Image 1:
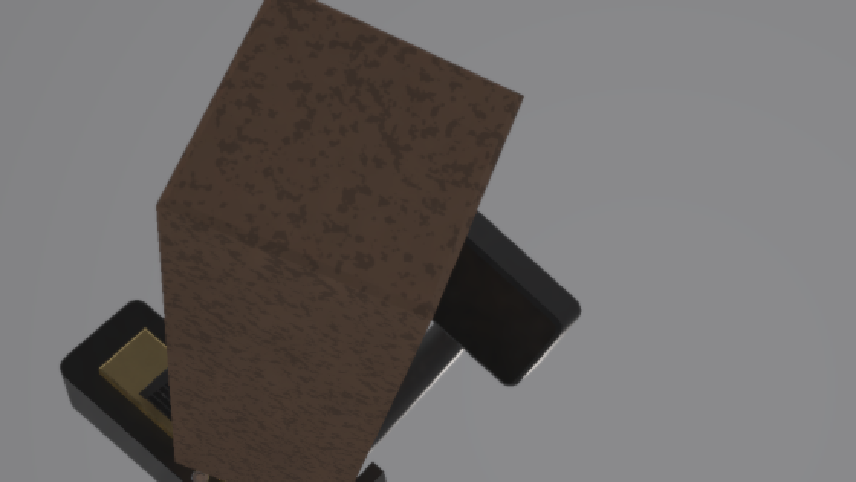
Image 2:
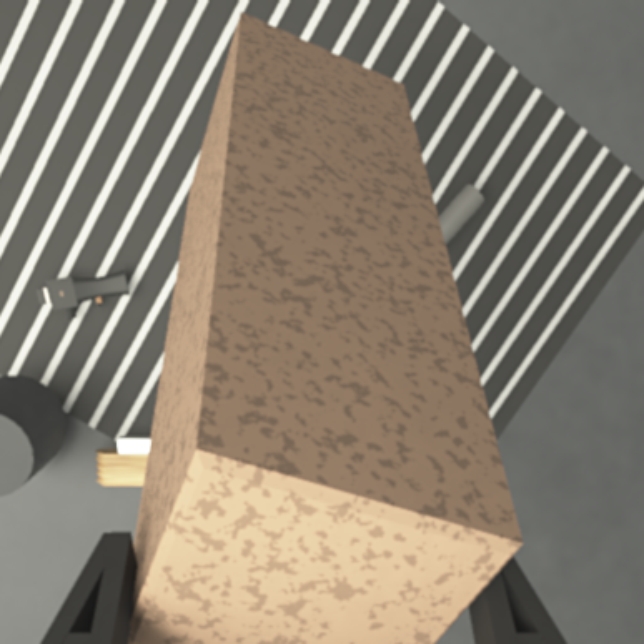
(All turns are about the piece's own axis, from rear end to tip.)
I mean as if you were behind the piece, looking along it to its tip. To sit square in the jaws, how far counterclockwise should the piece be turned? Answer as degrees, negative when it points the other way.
20.9
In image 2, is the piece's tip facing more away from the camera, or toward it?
Away
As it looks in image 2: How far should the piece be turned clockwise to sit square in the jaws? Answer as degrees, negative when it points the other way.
-20.9
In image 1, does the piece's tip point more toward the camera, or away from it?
Toward
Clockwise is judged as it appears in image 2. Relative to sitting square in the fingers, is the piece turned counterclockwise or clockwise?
Clockwise
